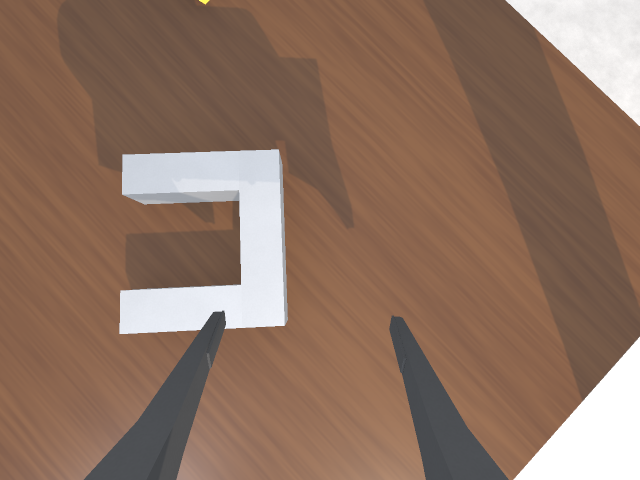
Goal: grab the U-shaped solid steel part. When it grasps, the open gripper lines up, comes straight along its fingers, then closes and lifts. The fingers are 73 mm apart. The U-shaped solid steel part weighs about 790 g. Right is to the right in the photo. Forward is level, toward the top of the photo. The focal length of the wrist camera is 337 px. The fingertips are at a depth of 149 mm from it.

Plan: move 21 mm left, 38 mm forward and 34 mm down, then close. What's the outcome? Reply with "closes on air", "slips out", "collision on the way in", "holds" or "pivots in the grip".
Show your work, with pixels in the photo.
Open fingertips: [204, 239] and [337, 244]
Their height above the table: 6 mm
Way in: clear.
The fingers overlap it by 23 mm from their tips.
Width at the pads: 22 mm
Once gripped, the pads press on it head-on.
Weight: about 790 g
Center of mass: [221, 240]
The pads can hold that.
Answer: holds

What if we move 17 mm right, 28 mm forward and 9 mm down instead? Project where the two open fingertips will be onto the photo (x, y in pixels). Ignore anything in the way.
[268, 255] and [420, 260]

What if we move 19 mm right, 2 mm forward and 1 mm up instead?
[268, 312] and [432, 317]

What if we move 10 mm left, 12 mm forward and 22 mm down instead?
[217, 288] and [361, 293]

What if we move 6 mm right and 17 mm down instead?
[245, 313] and [393, 317]
